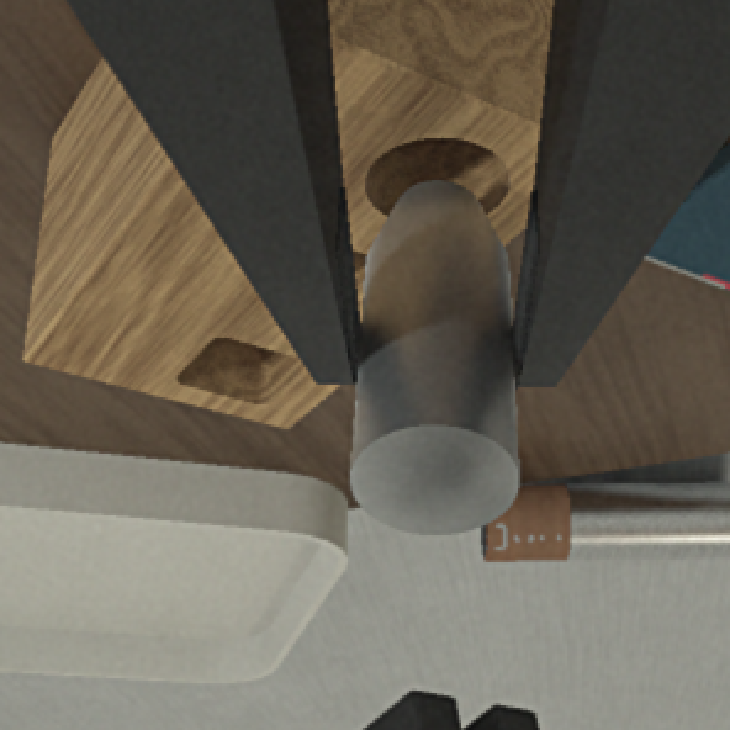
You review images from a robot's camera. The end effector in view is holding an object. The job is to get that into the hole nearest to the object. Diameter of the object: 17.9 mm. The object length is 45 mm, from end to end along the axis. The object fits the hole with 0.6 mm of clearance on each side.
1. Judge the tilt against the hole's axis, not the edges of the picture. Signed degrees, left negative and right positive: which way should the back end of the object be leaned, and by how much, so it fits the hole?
+2°
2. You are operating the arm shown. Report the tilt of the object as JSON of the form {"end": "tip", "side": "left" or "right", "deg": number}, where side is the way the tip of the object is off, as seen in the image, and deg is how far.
{"end": "tip", "side": "right", "deg": 2}
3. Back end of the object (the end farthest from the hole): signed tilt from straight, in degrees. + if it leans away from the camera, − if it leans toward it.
-16°
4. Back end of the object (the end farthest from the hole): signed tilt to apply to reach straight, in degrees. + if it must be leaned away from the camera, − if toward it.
16°
